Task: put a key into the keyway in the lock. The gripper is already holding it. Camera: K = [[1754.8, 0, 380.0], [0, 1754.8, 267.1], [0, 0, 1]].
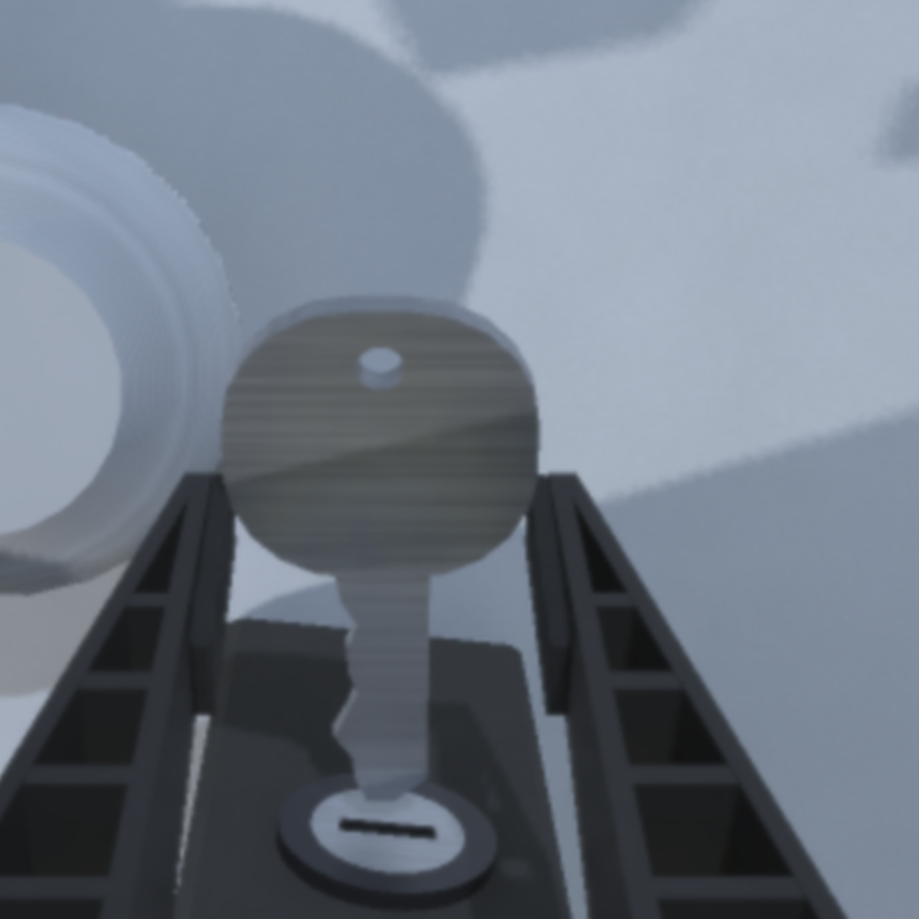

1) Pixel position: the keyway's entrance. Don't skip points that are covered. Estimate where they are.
[387, 829]
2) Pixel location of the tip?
[380, 795]
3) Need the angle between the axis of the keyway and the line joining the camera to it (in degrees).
59 deg
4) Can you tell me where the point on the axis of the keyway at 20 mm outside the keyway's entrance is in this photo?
[411, 638]
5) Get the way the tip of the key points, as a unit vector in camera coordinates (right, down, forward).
[0.00, 0.89, 0.46]
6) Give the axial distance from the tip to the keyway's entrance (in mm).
3 mm
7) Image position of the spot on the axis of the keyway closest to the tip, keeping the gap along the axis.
[391, 800]
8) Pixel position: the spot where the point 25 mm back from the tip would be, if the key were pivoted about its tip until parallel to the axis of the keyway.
[410, 554]
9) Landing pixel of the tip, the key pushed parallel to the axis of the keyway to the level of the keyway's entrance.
[377, 823]
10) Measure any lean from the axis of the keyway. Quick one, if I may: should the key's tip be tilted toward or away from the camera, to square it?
Toward
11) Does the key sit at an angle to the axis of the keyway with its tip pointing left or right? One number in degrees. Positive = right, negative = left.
5
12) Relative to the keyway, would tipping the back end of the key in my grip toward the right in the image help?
Yes
